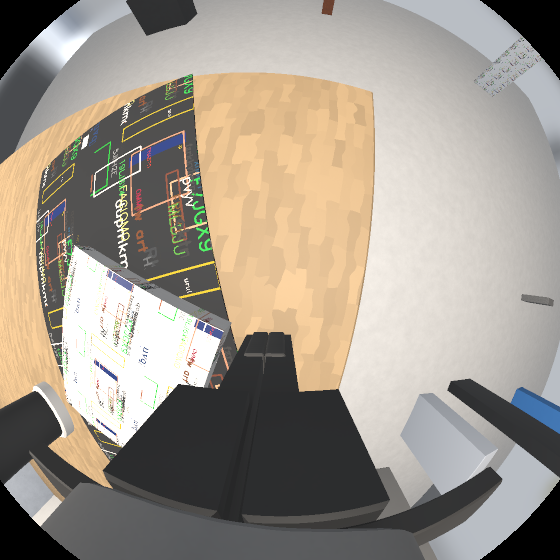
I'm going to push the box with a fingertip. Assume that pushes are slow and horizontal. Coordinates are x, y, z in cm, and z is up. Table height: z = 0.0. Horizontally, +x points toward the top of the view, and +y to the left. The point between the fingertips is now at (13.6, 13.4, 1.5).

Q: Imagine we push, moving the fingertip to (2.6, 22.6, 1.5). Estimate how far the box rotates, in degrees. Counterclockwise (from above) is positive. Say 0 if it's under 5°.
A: -10

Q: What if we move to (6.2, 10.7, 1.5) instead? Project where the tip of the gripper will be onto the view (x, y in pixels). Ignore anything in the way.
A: (306, 437)
